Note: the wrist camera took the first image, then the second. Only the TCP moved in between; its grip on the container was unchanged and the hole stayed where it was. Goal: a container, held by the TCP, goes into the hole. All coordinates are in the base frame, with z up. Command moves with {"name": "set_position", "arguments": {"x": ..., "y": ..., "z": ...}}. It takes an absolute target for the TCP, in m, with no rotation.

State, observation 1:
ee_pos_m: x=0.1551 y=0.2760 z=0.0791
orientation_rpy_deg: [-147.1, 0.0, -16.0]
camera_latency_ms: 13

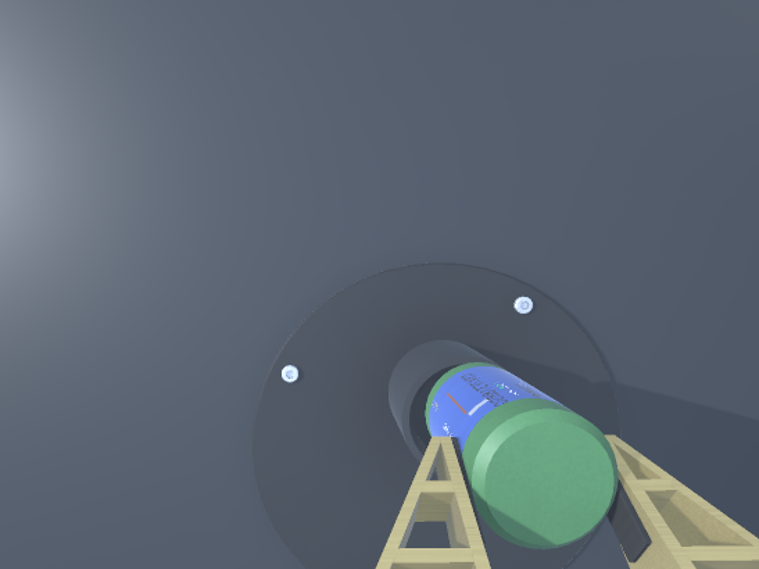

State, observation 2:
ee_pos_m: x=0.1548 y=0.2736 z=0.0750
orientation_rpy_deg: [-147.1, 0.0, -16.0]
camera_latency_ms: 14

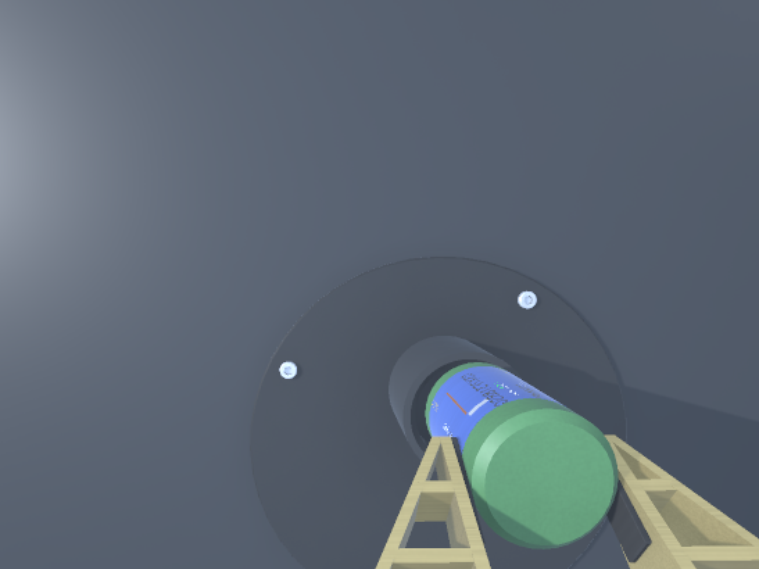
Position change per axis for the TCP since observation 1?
x=-0.0003 y=-0.0024 z=-0.0041
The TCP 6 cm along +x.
{"name": "set_position", "arguments": {"x": 0.2148, "y": 0.2736, "z": 0.0750}}
